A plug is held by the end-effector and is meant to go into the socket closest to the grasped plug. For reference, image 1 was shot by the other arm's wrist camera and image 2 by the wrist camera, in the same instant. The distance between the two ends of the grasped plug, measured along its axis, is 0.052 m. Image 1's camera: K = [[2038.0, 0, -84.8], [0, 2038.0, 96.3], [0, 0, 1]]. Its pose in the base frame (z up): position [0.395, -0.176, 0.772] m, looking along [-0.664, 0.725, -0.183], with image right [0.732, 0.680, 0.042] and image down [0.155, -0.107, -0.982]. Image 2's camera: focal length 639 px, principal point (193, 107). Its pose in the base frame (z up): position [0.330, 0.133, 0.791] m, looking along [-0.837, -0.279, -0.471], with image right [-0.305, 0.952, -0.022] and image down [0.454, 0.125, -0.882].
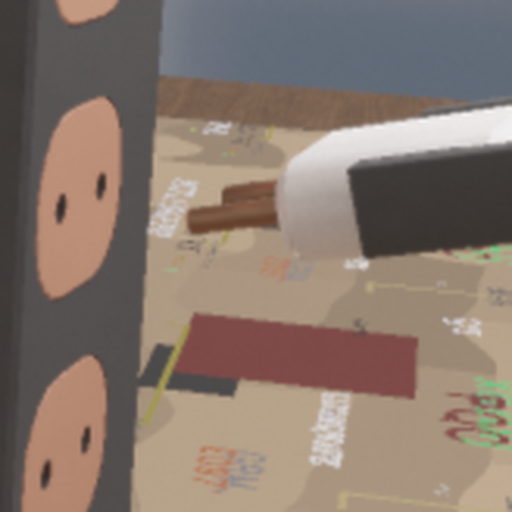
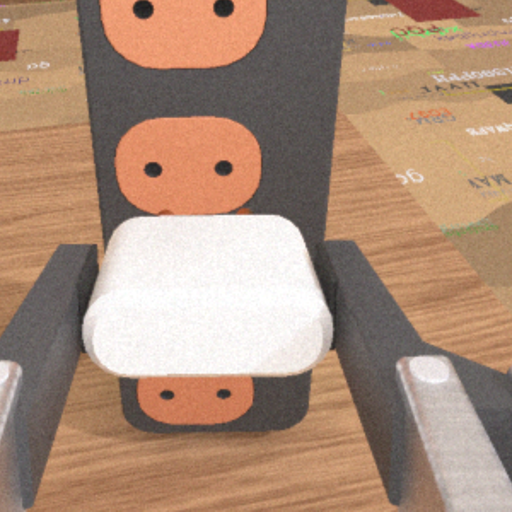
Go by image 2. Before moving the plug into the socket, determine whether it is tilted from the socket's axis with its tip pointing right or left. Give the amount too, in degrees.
1° right
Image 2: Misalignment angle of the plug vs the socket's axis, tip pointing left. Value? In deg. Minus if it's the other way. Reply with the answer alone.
-1
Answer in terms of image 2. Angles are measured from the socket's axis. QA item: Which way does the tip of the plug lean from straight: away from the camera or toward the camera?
The tip leans 15° away from the camera.
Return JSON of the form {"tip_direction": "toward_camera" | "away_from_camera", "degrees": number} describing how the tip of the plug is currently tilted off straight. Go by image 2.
{"tip_direction": "away_from_camera", "degrees": 15}
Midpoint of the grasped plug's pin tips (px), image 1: (207, 210)
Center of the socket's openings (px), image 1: (81, 197)
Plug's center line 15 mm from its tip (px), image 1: (296, 198)
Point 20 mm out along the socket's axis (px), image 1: (197, 214)
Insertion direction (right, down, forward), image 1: [-0.91, -0.11, 0.41]
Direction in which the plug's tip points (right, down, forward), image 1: [-0.88, 0.15, 0.45]
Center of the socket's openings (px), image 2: (188, 169)
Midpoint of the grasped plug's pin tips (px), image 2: (205, 216)
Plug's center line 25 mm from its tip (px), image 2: (206, 264)
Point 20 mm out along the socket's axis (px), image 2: (188, 215)
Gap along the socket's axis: 20.4 mm
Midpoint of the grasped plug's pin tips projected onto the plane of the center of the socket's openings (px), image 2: (203, 169)
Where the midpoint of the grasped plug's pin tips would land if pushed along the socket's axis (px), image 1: (90, 193)
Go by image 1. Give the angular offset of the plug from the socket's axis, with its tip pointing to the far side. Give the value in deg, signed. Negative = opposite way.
4
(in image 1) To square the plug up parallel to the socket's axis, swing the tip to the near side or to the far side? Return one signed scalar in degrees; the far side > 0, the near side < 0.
-4
